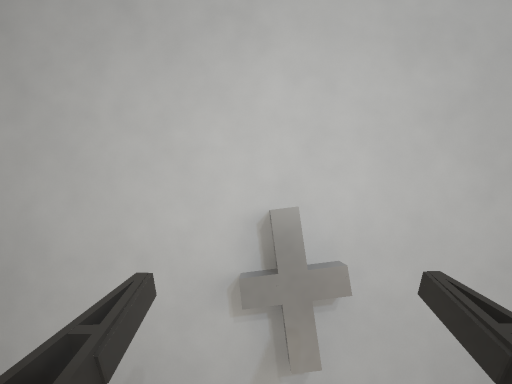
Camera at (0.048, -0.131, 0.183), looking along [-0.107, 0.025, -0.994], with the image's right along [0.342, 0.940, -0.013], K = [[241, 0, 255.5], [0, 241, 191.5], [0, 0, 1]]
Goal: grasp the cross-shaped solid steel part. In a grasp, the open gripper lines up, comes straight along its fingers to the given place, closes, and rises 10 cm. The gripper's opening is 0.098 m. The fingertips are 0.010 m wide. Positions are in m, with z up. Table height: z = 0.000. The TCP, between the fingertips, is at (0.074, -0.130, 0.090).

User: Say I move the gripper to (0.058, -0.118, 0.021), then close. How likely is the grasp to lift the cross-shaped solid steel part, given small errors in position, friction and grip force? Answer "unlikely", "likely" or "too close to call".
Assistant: too close to call

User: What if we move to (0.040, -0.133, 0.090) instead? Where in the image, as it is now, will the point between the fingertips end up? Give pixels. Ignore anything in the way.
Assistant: (248, 200)

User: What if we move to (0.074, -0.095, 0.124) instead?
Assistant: (440, 270)

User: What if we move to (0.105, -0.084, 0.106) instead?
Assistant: (473, 345)

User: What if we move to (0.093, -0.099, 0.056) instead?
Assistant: (349, 281)

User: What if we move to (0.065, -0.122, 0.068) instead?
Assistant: (290, 245)
